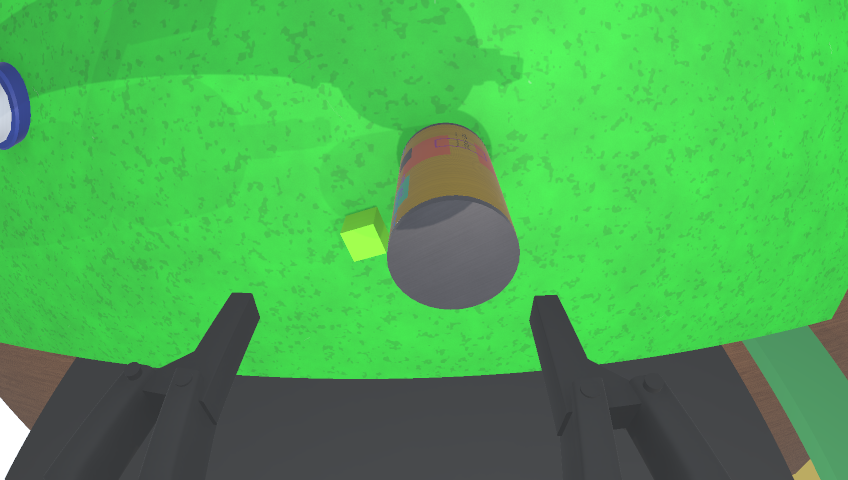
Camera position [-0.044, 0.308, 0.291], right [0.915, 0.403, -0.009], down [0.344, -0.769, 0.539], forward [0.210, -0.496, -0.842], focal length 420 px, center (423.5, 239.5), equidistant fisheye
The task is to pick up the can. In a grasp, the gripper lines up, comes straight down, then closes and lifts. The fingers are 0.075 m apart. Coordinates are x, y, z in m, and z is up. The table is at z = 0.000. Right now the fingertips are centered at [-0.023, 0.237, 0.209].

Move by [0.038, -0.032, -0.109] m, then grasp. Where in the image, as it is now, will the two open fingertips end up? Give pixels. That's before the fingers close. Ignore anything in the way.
[380, 234] and [519, 234]

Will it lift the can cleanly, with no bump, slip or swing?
Yes

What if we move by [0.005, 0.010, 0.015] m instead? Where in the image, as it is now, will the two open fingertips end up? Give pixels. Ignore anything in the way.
[263, 327] and [584, 328]

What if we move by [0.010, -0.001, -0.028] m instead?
[310, 262] and [538, 262]

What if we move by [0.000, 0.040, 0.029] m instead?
[240, 256] and [679, 255]

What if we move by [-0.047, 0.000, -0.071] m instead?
[213, 154] and [388, 146]

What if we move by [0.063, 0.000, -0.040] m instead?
[455, 289] and [636, 285]

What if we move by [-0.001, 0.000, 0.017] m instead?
[231, 350] and [540, 356]

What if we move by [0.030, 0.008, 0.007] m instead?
[364, 340] and [638, 333]

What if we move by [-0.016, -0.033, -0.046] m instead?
[242, 272] and [426, 274]
